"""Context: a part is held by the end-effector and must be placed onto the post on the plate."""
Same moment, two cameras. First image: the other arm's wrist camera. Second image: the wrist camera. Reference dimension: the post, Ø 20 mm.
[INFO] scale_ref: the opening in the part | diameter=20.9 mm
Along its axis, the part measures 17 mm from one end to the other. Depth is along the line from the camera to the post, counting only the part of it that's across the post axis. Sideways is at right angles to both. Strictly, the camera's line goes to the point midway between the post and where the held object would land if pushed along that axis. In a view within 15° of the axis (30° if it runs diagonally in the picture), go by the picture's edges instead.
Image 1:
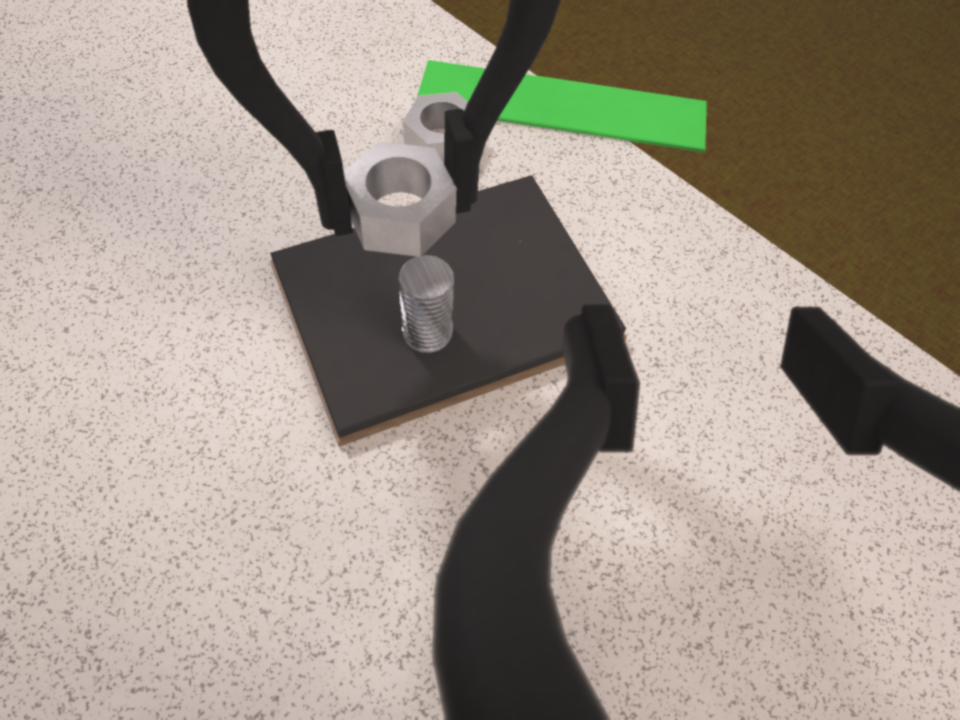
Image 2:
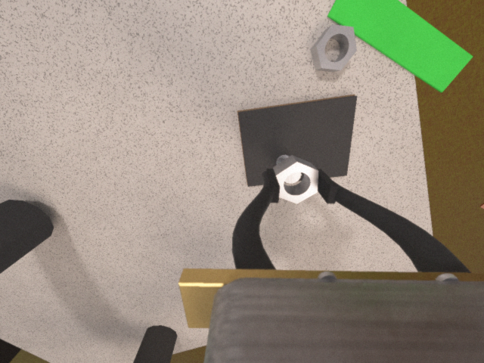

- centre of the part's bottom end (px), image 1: [400, 216]
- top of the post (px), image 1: [426, 275]
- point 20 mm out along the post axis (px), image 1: [425, 240]
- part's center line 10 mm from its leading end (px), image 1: [399, 196]
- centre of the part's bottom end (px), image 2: [291, 175]
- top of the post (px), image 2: [291, 175]
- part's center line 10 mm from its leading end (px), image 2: [294, 180]
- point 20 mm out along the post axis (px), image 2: [296, 184]
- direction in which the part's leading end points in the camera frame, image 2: [0.01, -0.44, 0.90]
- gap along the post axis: 22.3 mm
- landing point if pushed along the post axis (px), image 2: [286, 165]
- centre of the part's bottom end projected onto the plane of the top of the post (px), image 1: [403, 257]
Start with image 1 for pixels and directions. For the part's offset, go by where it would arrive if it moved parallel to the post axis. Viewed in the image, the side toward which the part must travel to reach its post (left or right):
Right
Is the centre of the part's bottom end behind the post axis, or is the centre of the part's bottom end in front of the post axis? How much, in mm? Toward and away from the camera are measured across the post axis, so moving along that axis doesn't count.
8.6 mm behind
